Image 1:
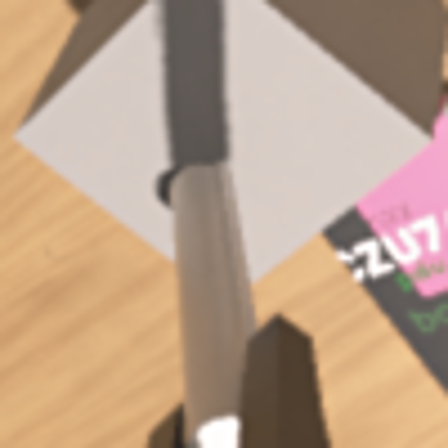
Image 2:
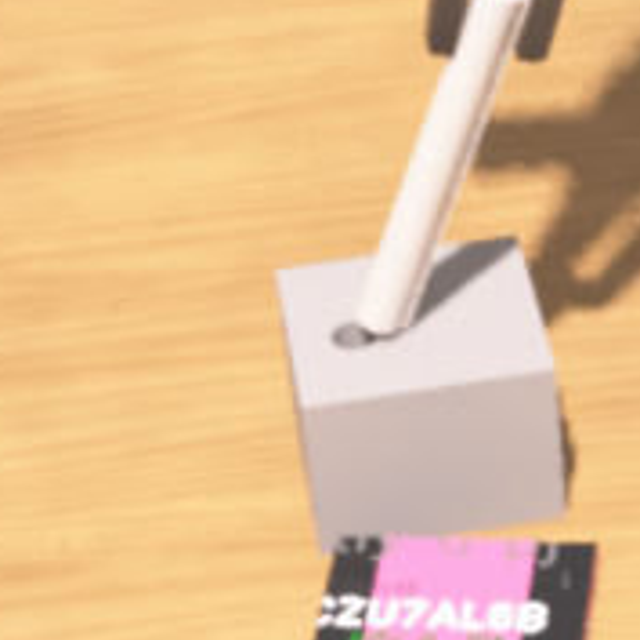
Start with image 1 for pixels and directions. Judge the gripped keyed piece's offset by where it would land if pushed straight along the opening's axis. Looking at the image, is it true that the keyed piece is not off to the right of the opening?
No
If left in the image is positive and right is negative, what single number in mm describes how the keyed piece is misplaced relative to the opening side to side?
-2.4 mm
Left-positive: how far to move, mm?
2.4 mm
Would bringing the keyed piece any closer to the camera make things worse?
Yes
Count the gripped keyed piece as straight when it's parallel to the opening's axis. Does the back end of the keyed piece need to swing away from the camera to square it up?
Yes
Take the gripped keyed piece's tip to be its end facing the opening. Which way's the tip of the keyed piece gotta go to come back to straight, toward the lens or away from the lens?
Toward
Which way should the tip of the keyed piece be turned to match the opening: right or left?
Right
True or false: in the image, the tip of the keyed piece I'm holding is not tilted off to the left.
False
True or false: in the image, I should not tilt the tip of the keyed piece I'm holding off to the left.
True
